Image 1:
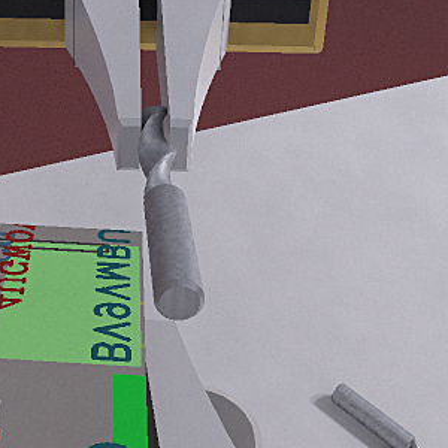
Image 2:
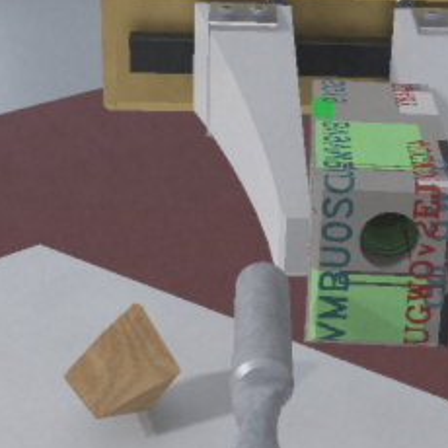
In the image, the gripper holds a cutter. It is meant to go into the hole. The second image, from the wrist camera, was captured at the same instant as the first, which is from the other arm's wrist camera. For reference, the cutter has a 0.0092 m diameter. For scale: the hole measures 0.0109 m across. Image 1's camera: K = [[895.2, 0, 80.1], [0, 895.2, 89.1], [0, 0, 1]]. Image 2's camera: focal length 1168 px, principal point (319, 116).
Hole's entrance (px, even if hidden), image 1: (57, 275)
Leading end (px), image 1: (179, 303)
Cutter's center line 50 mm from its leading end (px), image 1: (159, 166)
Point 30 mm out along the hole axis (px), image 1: (67, 186)
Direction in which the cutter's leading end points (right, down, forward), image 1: [-0.01, 0.41, -0.91]
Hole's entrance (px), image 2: (390, 241)
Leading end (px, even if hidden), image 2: (262, 284)
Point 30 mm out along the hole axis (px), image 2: (402, 319)
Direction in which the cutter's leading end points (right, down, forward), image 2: [-0.05, -0.29, 0.95]
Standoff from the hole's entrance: 4 mm
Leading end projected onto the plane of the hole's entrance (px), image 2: (263, 274)
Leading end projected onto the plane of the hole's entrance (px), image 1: (180, 317)

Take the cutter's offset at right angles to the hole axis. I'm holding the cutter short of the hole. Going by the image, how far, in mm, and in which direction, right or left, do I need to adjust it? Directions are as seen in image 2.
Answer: 22 mm, right

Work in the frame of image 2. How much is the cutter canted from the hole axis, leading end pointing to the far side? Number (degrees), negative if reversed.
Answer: 0

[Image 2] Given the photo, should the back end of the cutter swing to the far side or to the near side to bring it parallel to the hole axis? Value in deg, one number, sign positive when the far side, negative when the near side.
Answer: 0

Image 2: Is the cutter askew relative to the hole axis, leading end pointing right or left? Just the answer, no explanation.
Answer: Left

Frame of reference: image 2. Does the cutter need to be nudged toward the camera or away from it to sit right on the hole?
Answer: Toward it

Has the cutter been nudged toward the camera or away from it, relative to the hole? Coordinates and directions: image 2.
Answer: Away from it

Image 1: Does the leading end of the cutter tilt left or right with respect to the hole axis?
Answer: Right
